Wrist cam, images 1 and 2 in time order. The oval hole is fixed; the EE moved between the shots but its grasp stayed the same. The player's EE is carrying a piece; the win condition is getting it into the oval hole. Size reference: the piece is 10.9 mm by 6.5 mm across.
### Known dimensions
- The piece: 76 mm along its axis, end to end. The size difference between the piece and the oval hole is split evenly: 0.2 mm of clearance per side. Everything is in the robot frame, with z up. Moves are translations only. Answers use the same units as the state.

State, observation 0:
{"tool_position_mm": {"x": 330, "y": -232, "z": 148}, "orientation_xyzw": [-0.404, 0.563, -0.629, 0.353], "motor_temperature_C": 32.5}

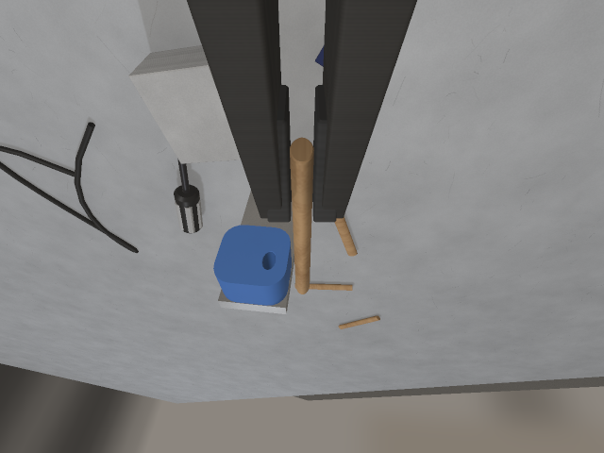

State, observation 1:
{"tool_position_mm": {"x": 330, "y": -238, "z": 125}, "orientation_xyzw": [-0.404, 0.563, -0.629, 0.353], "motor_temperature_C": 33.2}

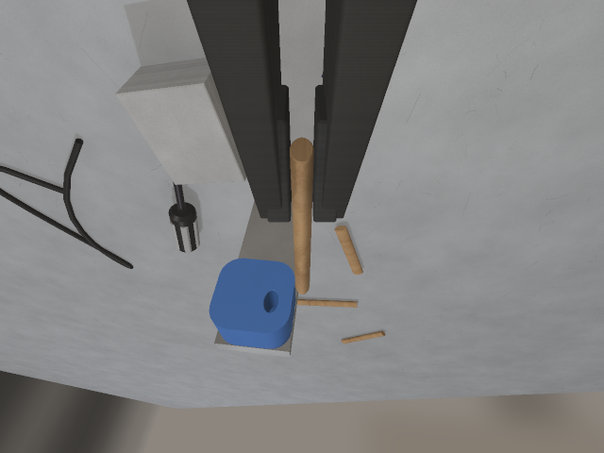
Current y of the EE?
-238 mm
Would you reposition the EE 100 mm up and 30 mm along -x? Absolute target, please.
{"x": 300, "y": -238, "z": 225}
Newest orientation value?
[-0.404, 0.563, -0.629, 0.353]
